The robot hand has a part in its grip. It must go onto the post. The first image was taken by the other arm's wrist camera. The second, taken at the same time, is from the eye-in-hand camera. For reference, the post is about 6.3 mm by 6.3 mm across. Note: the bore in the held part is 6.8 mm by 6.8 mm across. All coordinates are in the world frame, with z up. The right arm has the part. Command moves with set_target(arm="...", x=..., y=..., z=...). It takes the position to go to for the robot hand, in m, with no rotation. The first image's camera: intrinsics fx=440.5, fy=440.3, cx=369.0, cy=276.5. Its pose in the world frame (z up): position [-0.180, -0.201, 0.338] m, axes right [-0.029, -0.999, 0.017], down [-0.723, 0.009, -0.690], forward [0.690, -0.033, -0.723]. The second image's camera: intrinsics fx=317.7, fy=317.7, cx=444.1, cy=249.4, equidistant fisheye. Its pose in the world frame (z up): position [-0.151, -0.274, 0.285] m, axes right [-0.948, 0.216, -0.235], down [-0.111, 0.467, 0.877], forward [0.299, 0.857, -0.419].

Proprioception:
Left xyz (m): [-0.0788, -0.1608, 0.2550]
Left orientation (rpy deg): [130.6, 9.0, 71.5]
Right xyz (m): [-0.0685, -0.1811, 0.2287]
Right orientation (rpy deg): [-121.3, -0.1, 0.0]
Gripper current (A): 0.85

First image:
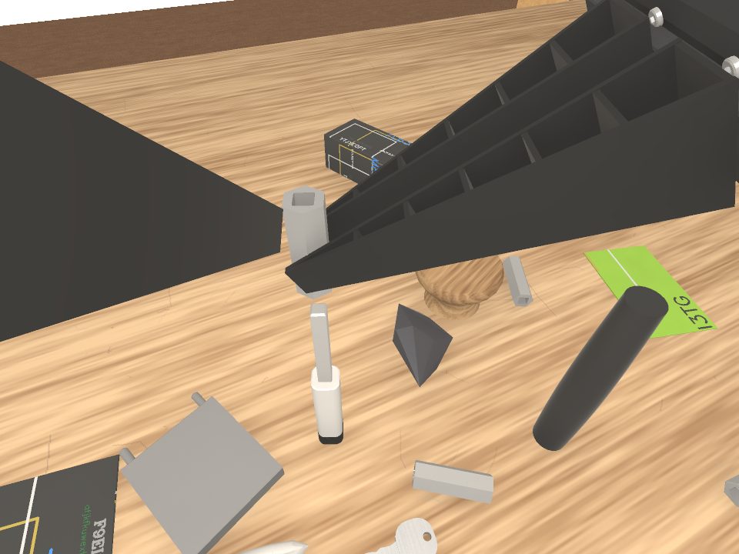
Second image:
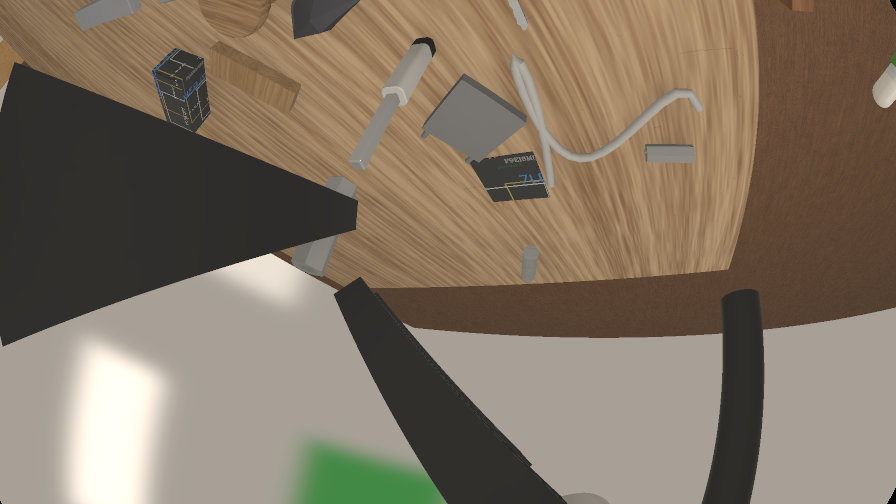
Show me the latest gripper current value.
0.85 A

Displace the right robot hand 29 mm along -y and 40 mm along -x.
set_target(arm="right", x=-0.1085, y=-0.2101, z=0.2287)
